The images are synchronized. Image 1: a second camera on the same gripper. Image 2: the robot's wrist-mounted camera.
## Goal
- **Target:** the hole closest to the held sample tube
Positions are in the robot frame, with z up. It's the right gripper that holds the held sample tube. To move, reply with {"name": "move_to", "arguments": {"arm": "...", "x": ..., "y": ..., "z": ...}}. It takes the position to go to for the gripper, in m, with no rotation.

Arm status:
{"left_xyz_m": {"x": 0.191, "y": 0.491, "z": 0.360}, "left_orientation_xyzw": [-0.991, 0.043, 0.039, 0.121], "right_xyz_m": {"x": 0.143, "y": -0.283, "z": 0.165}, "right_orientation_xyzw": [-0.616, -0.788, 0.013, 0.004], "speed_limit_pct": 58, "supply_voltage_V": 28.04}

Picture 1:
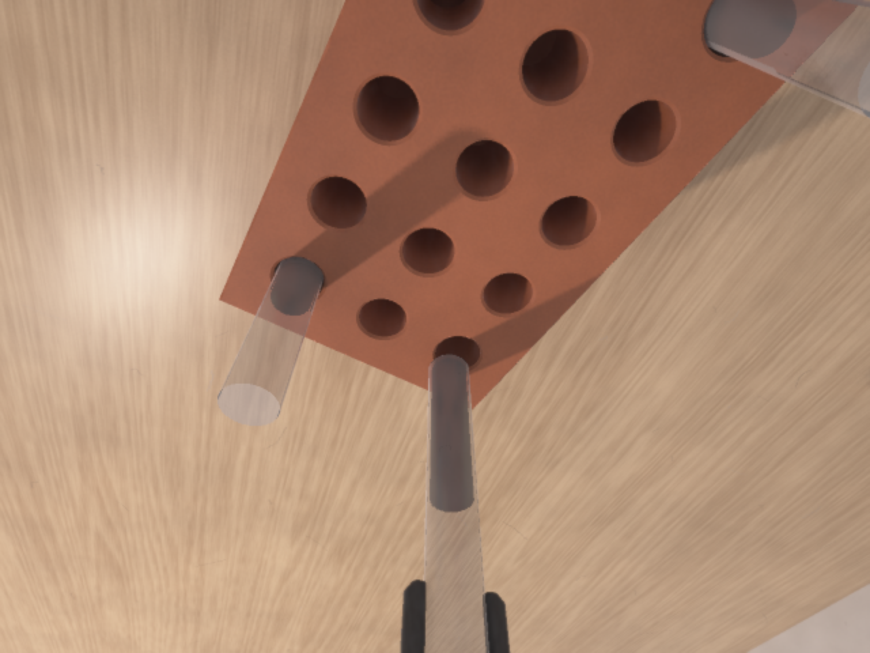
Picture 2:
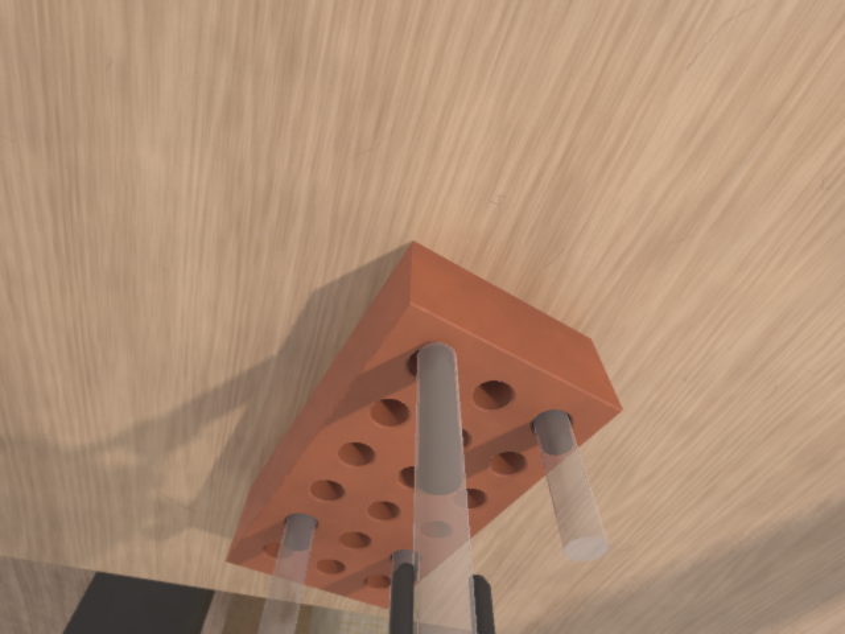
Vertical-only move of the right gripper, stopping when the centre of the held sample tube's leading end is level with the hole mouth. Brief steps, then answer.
Now at {"x": 0.143, "y": -0.283, "z": 0.165}
Move by {"x": 0.000, "y": 0.000, "z": -0.001}
x: 0.143 + 0.000 = 0.143
y: -0.283 + 0.000 = -0.283
z: 0.165 - 0.001 = 0.164
=> {"name": "move_to", "arguments": {"arm": "right", "x": 0.143, "y": -0.283, "z": 0.164}}
